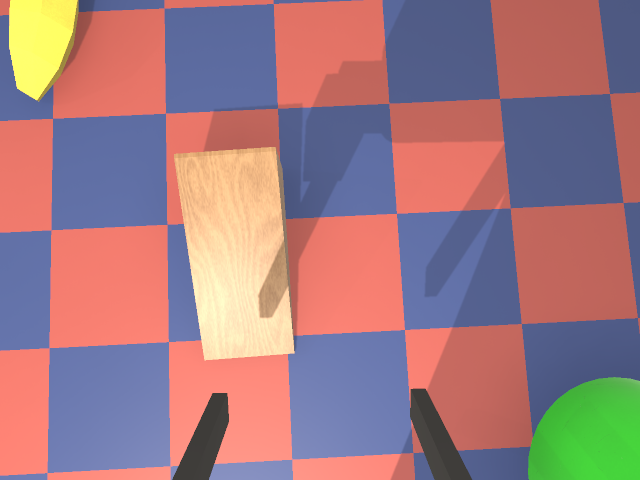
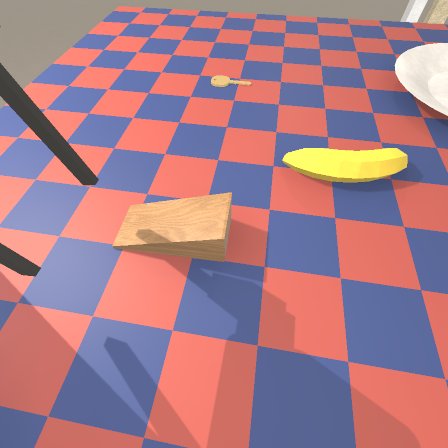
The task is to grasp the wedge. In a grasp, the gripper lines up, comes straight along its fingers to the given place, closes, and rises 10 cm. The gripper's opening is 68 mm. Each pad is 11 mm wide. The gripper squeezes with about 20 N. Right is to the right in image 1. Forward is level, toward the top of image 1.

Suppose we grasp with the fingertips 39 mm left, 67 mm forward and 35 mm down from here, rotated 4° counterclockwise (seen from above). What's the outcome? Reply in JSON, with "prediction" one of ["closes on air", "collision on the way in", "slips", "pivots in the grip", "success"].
{"prediction": "success"}
